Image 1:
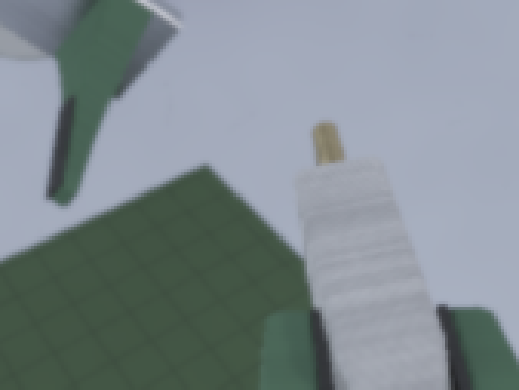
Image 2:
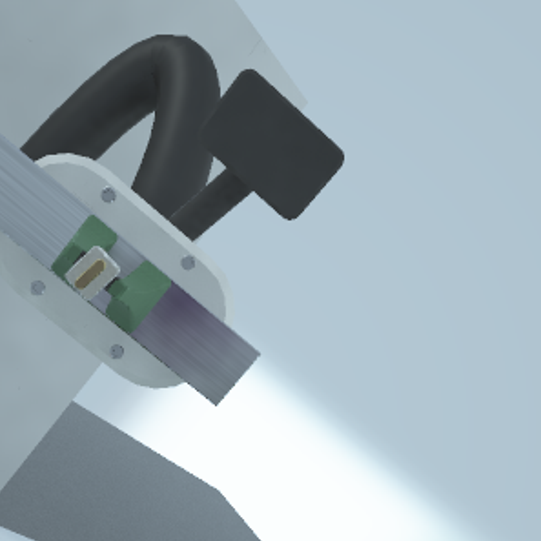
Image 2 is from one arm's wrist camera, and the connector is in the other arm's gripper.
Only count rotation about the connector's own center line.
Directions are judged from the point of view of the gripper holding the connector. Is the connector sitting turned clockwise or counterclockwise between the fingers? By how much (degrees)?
counterclockwise, 9°
